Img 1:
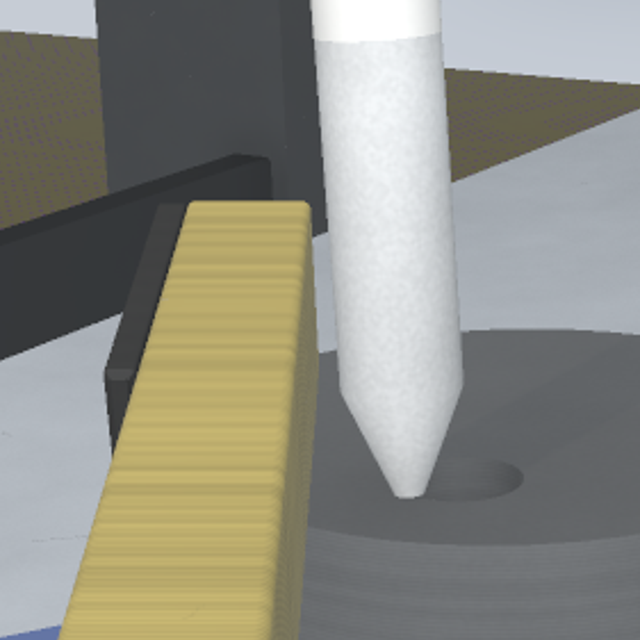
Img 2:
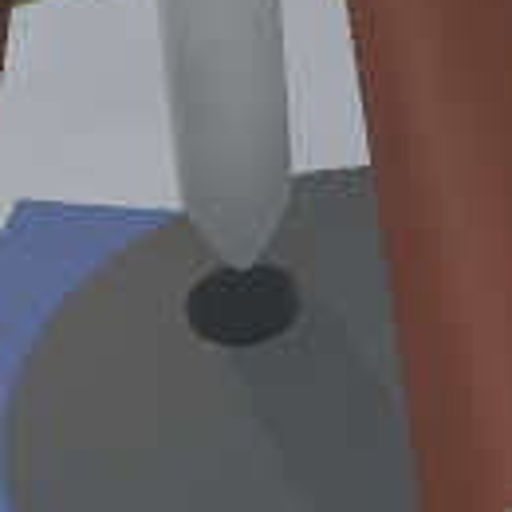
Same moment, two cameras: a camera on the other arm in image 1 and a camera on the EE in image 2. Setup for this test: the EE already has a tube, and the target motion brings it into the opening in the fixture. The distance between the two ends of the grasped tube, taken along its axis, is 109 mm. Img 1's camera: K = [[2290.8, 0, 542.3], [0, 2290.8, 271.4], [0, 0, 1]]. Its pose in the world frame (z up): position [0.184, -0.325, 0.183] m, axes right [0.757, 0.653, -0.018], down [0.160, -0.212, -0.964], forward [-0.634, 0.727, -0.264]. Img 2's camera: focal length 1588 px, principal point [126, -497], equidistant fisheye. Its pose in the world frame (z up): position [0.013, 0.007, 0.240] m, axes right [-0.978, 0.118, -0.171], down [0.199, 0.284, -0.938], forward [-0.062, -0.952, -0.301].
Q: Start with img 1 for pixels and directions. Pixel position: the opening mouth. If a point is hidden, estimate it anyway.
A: [461, 479]
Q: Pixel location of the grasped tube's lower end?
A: [409, 493]
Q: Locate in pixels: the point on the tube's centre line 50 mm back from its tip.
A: [380, 68]
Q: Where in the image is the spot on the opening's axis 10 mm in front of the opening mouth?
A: [459, 399]
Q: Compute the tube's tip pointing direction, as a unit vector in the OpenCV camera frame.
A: [0.05, 0.98, 0.20]
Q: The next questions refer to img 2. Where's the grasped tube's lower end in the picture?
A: [242, 260]
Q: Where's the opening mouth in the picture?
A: [244, 303]
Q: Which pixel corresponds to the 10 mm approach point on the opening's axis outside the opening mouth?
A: [233, 250]
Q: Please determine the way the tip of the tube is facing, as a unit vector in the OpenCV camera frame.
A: [0.10, 0.94, 0.32]
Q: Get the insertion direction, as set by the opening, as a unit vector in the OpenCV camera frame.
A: [0.17, 0.94, 0.30]
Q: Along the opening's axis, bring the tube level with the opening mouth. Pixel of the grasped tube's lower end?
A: [242, 261]
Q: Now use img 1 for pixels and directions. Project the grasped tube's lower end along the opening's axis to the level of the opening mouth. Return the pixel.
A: [409, 495]
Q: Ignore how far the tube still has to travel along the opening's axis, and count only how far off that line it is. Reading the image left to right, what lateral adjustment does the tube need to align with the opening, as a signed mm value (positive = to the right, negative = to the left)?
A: +6 mm
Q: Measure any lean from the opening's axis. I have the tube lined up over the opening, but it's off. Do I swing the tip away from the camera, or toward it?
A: Away from the camera.
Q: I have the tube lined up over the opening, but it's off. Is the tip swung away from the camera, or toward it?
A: Toward the camera.
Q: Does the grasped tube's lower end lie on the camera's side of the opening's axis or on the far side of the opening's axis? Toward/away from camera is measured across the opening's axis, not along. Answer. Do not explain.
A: Camera's side
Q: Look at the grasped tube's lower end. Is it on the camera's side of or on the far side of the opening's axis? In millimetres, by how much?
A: Camera's side, 5 mm
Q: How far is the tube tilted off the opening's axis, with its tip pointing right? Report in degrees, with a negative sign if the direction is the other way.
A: 2
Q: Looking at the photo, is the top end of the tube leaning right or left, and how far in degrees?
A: Left, 2°
